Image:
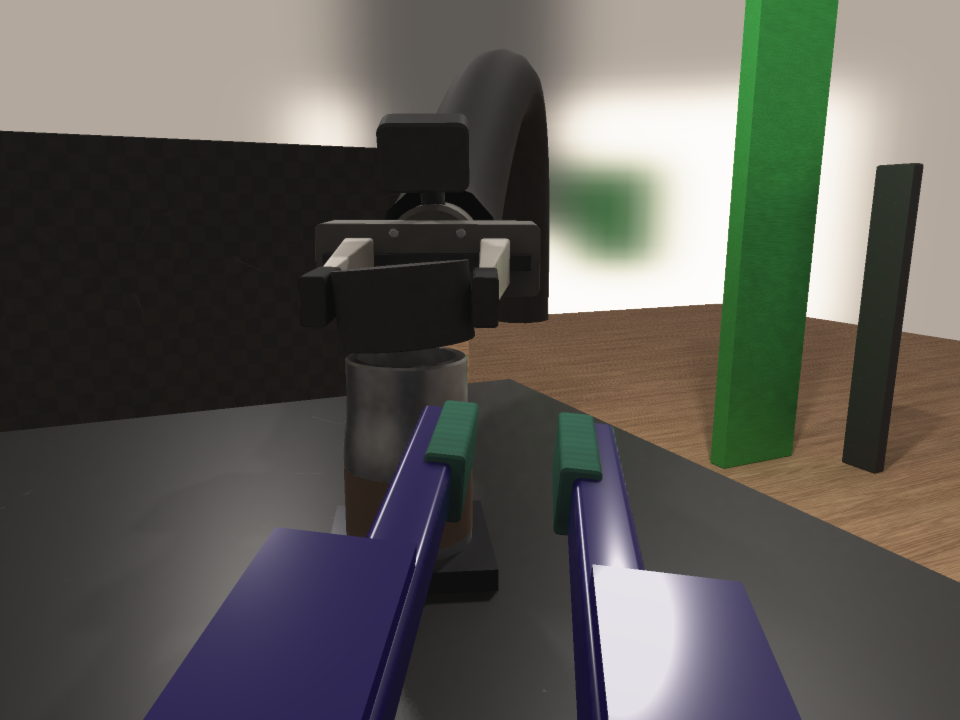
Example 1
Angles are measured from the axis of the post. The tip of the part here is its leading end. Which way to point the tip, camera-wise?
Away from the camera.
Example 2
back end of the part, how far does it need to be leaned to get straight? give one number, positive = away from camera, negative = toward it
-3°
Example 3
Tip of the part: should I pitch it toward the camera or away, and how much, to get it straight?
Away, 3°
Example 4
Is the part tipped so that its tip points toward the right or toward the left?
Its tip points toward the right.
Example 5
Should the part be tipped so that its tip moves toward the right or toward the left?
Its tip should move toward the left.
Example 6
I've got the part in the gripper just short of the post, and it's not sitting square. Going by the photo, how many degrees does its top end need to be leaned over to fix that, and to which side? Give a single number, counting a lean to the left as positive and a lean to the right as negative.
-5°
